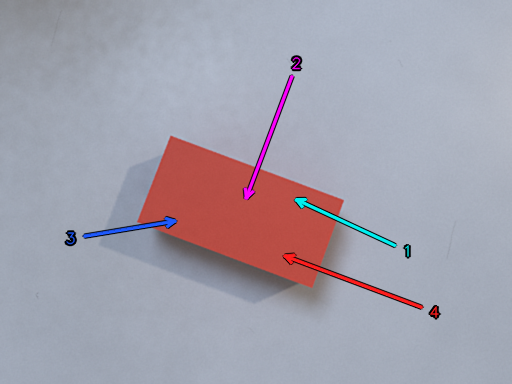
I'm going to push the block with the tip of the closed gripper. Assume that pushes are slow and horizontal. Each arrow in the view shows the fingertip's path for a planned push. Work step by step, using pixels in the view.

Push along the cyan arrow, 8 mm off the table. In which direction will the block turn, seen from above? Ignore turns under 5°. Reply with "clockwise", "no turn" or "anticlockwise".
Center of mass: [241, 212]
Path: [394, 245] to [296, 199]
Looking along the push, its line passes 14 mm right of the center of mass.
Pushing on the right turns it counterclockwise.
Answer: anticlockwise
